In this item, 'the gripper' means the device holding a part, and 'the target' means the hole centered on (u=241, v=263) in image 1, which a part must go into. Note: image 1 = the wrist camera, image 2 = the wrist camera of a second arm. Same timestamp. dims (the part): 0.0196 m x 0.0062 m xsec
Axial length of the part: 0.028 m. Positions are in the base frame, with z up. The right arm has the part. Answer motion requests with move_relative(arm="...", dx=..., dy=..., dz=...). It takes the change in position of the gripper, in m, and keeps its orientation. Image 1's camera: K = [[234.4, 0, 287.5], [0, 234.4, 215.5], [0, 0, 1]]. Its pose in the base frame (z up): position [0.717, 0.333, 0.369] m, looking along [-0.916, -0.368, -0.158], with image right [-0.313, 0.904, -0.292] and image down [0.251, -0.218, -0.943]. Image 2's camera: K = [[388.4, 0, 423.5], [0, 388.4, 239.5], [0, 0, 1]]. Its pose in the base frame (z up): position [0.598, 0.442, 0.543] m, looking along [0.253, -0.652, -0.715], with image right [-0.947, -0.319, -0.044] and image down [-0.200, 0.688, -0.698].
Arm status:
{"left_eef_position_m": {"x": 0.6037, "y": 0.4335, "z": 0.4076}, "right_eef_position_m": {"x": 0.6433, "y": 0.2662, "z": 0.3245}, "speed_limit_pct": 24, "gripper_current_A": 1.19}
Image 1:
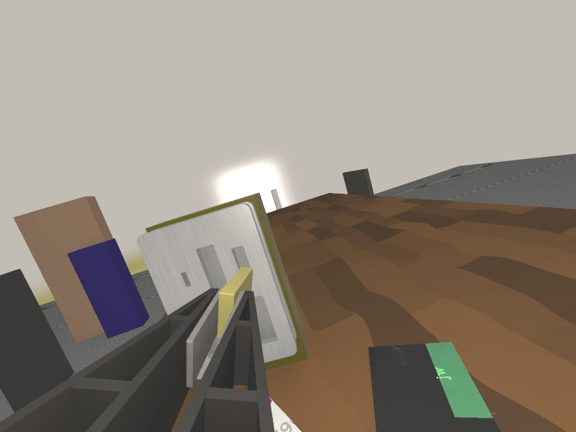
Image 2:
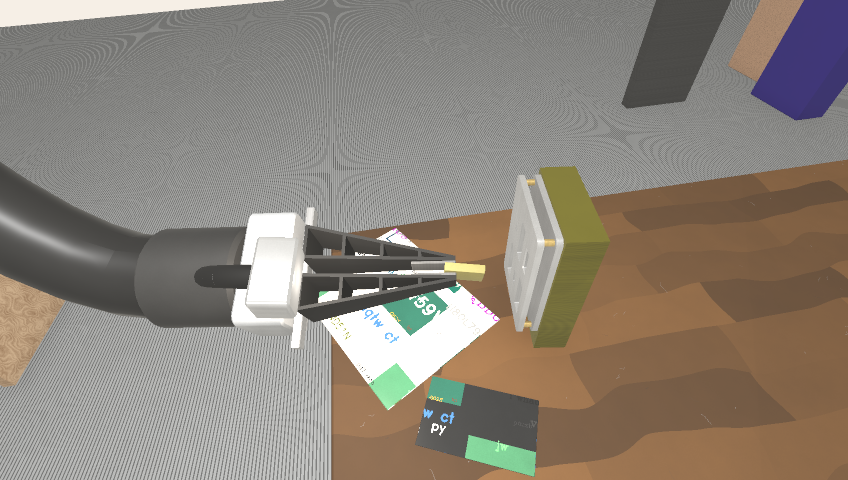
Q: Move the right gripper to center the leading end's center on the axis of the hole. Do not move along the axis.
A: move_relative(arm="right", dx=0.0026, dy=-0.0077, dz=0.0025)

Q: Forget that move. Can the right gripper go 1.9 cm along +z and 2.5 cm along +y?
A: move_relative(arm="right", dx=0.0000, dy=0.0250, dz=0.0190)
